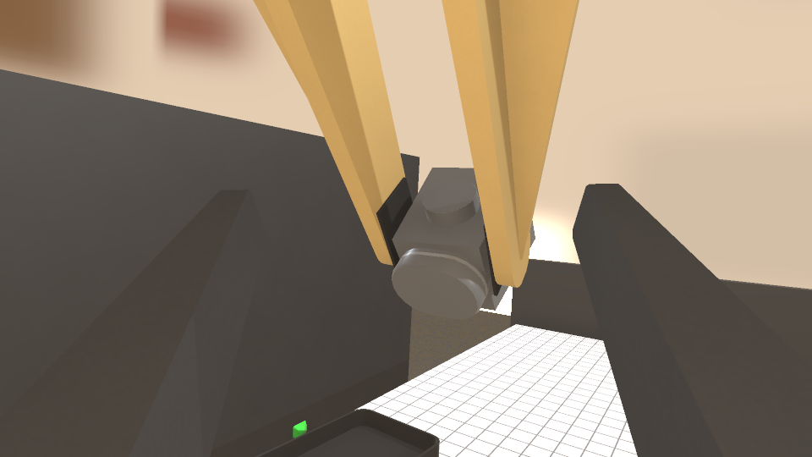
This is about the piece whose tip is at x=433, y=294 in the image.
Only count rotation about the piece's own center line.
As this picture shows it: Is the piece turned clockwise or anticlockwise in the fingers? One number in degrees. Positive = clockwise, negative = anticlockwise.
-4
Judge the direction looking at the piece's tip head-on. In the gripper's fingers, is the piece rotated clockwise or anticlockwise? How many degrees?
4 degrees anticlockwise
